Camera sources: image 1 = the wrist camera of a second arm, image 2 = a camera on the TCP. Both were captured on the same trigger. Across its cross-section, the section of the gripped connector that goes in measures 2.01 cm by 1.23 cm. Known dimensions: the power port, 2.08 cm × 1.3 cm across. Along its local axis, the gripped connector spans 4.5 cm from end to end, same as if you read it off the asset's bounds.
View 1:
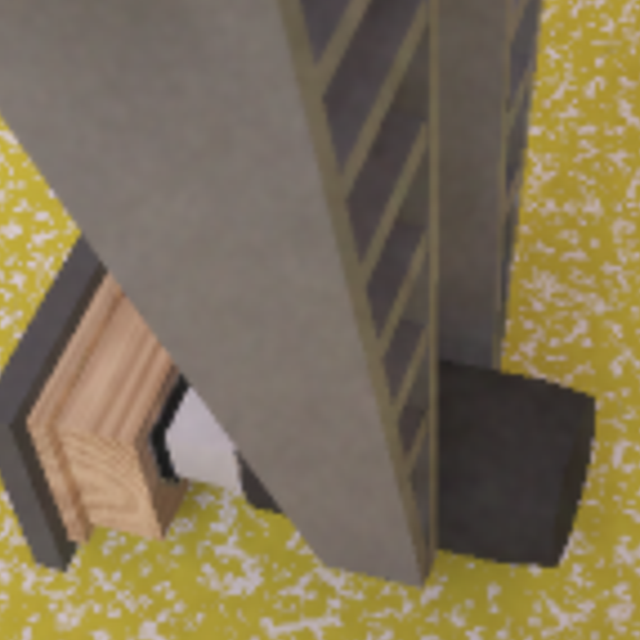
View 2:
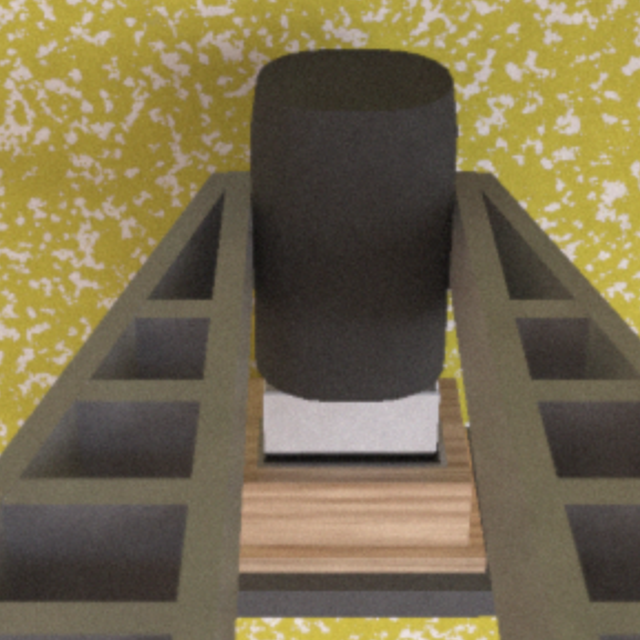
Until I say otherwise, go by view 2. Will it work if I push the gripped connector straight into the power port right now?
Yes. It's lined up and straight, so guide it straight in.
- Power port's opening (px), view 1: [192, 402]
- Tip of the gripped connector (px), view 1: [204, 402]
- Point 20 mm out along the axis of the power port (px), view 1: [350, 437]
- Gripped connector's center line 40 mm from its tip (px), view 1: [530, 472]
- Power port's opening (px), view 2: [350, 428]
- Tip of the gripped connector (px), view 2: [348, 419]
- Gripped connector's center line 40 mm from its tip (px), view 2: [354, 123]
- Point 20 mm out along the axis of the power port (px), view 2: [353, 290]
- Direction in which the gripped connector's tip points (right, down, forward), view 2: [0.00, 0.87, 0.49]
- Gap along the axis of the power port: 1.5 mm
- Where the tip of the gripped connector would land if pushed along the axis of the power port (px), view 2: [348, 429]
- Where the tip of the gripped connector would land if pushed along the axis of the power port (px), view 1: [192, 400]
